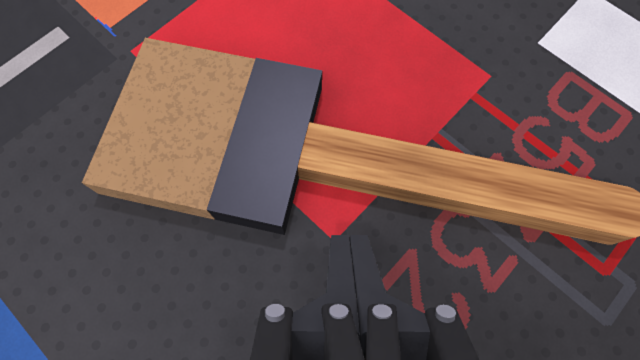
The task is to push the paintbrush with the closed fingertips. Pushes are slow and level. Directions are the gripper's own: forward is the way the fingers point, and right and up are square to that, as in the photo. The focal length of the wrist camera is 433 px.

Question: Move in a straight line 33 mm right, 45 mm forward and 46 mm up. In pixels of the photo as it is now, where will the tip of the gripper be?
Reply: (432, 95)

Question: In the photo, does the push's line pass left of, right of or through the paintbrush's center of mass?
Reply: Right of it

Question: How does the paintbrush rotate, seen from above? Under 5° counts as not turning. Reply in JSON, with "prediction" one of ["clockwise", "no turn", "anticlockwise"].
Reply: {"prediction": "anticlockwise"}

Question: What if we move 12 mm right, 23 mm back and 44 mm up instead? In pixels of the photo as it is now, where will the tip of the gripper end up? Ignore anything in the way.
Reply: (409, 167)

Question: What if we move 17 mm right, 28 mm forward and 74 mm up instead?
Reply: (404, 21)
